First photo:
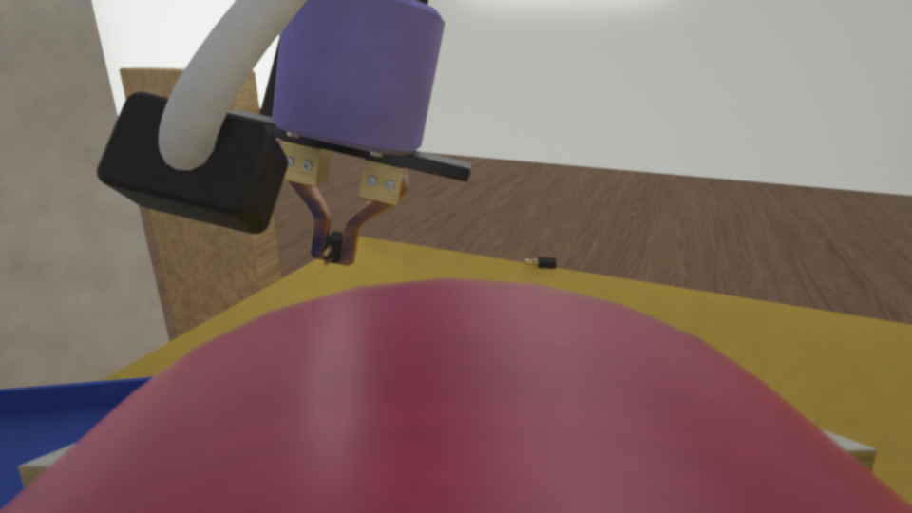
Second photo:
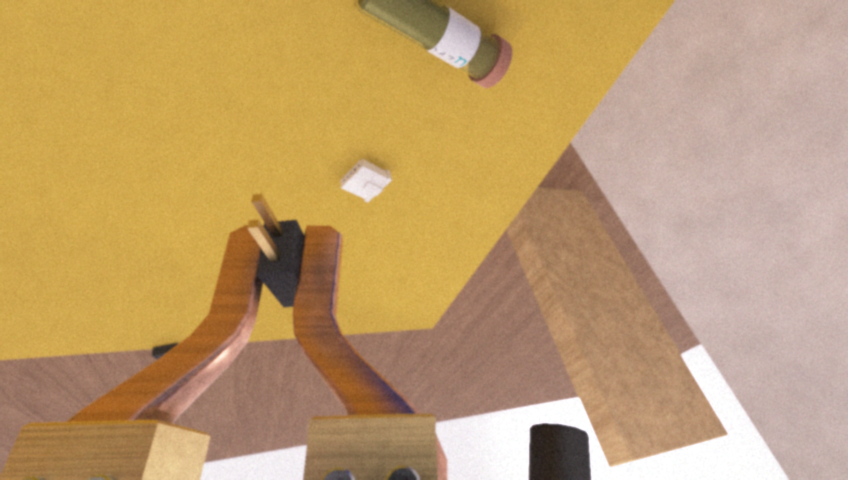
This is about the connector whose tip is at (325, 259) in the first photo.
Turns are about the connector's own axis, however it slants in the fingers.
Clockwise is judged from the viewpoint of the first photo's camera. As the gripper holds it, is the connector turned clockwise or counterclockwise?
counterclockwise
